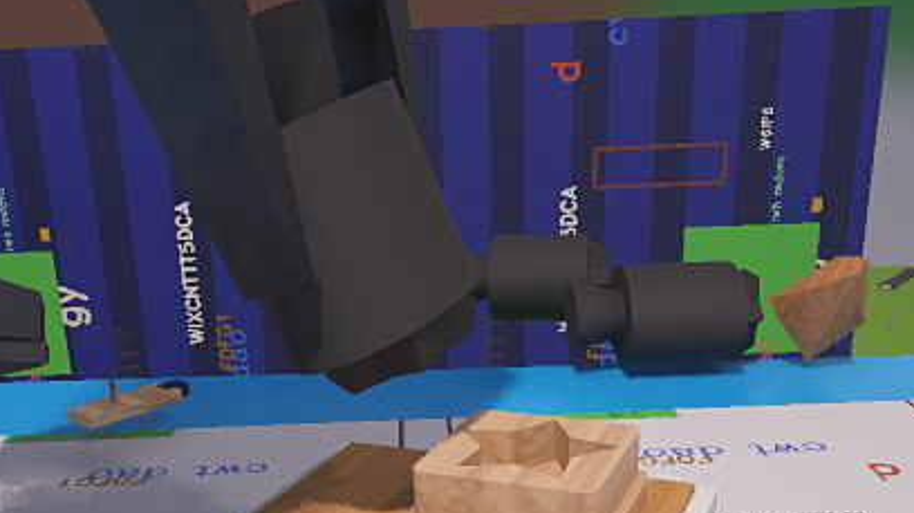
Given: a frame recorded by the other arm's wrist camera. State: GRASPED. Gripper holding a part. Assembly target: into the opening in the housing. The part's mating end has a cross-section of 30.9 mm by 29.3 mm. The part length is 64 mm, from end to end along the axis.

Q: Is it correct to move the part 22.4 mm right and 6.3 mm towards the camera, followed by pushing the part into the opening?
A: Not yet. Swing the part's back end 22° right, pivoting on its leading end. Twist it 2° clockwise, as seen from its back end. Then make that move, and push it straight in.
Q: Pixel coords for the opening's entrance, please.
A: (530,447)
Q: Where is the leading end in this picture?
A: (408,362)
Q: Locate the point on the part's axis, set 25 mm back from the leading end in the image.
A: (351,240)
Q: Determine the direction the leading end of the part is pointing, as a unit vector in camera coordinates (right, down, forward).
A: [0.42, 0.87, 0.28]
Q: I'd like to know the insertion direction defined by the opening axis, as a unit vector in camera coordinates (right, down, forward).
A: [0.05, 0.93, 0.36]
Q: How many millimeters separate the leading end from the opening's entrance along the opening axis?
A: 15.0 mm
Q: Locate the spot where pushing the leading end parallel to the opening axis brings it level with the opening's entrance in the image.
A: (411,437)
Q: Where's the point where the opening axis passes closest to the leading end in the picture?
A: (530,369)
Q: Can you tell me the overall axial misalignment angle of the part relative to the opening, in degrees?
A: 22
